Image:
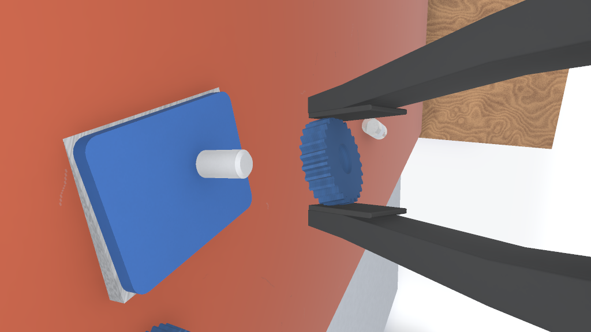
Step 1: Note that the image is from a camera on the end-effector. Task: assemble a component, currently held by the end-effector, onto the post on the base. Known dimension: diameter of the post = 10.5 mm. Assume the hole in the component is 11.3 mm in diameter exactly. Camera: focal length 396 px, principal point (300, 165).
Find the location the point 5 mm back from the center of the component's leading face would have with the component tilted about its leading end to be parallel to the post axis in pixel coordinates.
(334, 164)
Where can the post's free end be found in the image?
(246, 164)
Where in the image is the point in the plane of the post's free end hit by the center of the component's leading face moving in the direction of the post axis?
(269, 164)
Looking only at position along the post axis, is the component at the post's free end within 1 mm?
no
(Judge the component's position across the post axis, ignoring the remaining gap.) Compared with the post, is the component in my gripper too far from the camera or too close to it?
It's too far from the camera.
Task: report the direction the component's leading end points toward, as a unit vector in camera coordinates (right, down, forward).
[-0.86, 0.20, 0.47]
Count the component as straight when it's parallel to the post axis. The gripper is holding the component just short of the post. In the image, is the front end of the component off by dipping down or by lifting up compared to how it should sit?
down
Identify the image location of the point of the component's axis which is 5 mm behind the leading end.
(334, 161)
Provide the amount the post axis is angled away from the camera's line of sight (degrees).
55
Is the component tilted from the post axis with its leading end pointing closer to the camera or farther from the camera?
farther
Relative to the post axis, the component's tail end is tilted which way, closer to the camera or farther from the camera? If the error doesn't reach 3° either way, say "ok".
ok
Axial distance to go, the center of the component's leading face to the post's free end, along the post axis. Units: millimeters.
23 mm
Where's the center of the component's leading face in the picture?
(321, 164)
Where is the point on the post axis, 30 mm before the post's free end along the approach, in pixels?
(323, 164)
